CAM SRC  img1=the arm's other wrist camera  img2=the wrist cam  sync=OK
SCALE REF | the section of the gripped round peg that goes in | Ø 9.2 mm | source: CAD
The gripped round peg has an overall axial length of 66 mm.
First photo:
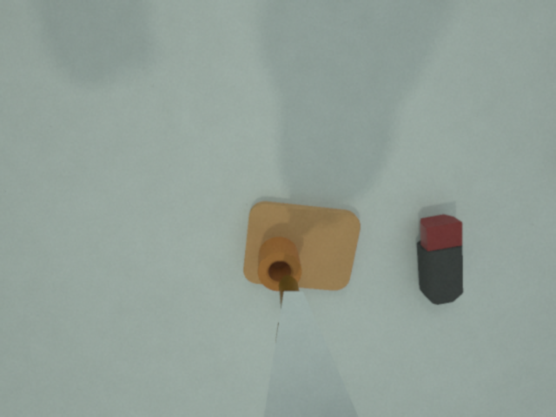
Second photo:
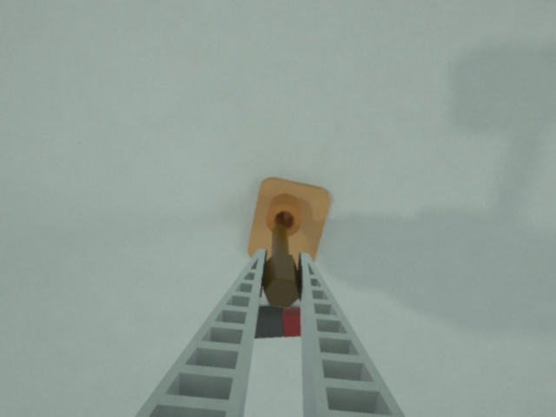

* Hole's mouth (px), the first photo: (279, 272)
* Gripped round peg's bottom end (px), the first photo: (287, 279)
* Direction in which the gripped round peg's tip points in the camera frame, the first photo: [-0.05, -0.25, 0.97]
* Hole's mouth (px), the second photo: (284, 221)
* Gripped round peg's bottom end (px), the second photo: (279, 228)
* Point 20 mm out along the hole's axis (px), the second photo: (283, 235)
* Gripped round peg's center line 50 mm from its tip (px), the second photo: (281, 273)
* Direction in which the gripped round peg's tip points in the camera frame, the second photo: [-0.02, -0.36, 0.93]
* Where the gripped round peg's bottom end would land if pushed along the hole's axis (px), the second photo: (279, 226)
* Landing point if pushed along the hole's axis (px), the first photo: (287, 276)

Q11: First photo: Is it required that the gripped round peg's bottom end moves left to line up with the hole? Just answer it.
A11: Yes

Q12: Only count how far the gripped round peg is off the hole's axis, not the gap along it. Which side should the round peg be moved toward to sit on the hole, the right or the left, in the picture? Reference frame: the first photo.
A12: left

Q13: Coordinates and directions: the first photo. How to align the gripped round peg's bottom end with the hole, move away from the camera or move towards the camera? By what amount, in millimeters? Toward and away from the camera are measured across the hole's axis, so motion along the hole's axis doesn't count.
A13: Towards, 2.8 mm

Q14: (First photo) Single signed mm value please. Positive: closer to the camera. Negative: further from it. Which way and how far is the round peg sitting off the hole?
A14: -2.8
